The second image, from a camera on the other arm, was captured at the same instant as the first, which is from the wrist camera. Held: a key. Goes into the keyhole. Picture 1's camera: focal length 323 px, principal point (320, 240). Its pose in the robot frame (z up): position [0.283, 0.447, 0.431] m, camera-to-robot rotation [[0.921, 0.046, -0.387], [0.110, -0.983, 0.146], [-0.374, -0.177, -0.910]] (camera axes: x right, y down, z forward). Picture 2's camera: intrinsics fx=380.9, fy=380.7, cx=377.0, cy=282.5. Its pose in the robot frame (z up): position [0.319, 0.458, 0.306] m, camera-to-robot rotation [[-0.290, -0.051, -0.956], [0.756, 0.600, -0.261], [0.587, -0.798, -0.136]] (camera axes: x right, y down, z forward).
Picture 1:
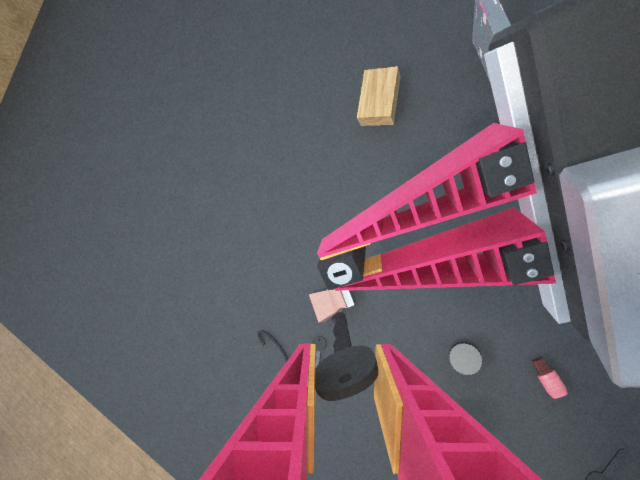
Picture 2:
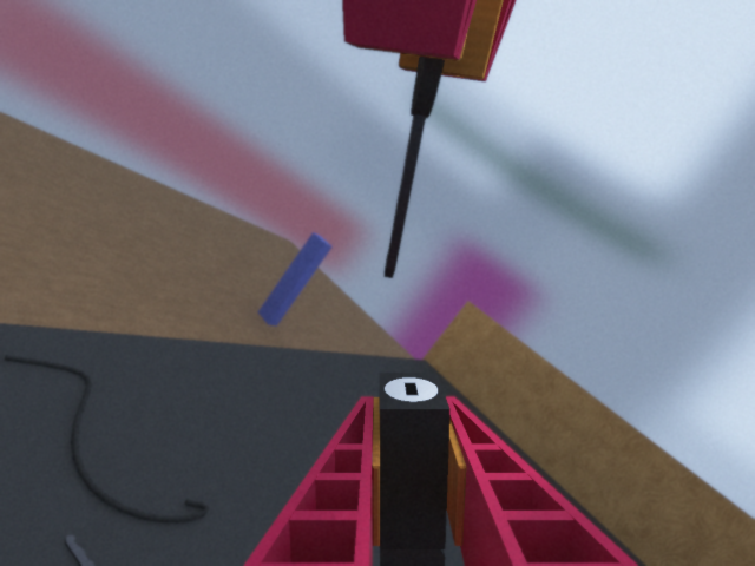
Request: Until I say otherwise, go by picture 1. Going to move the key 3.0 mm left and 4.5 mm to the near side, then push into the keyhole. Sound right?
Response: Not yet. Swing the key's rear end 7° left and 16° to the far side, pivoting on its leading end. Then make that move, and guide it straight in.
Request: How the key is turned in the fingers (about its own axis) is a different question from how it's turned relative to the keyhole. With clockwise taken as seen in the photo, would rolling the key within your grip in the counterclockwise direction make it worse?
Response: Yes
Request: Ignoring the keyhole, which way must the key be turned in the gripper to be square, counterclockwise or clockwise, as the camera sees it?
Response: It must be turned clockwise in the gripper.
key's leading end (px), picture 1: (337, 314)
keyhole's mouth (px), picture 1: (339, 273)
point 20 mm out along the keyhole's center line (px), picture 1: (334, 296)
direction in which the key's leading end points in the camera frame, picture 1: [0.00, -0.17, 0.99]
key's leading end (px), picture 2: (388, 276)
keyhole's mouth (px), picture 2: (411, 388)
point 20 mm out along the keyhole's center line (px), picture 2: (412, 304)
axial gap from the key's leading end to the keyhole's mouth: 26.4 mm
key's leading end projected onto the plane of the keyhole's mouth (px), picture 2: (387, 389)
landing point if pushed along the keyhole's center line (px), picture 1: (344, 282)
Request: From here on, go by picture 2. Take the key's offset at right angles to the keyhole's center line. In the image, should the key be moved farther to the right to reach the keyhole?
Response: Yes
